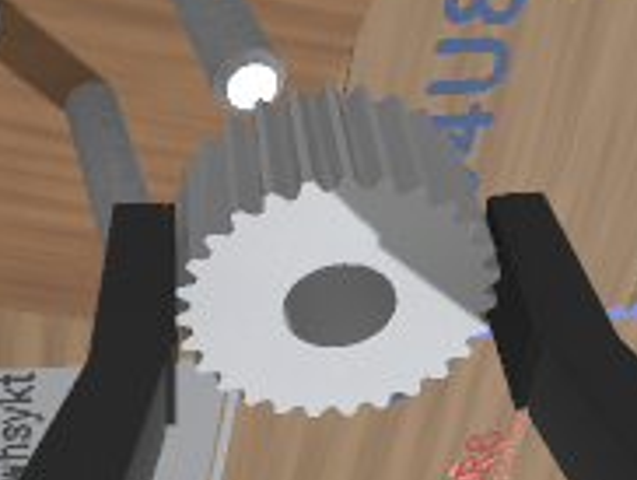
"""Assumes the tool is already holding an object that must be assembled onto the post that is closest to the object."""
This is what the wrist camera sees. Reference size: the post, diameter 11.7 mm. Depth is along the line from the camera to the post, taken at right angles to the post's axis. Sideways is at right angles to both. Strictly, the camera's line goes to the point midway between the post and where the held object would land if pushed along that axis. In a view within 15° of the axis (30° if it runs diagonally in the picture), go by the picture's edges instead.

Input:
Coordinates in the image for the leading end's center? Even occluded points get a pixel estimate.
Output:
x=322, y=208

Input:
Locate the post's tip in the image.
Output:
x=252, y=86

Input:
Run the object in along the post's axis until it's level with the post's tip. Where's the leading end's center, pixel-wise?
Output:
x=258, y=85

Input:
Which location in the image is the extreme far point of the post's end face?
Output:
x=261, y=105

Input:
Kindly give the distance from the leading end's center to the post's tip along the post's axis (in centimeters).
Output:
3.25

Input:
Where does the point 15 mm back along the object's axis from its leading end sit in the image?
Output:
x=335, y=279

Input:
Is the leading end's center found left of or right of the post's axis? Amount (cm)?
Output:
0.09 cm right

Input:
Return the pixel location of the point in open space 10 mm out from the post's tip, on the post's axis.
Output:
x=270, y=121

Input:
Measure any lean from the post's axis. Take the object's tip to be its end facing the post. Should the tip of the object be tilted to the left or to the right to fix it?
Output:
The tip should be tilted to the left.

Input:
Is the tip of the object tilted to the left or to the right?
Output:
The tip is tilted to the right.
